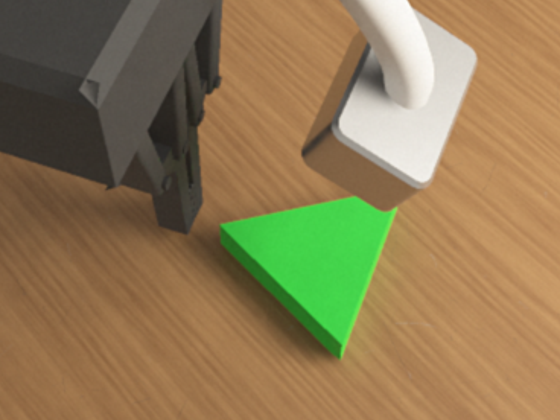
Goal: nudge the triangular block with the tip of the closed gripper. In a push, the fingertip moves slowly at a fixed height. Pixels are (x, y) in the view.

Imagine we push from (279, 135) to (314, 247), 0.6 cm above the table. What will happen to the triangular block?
It slides along with almost no turn.
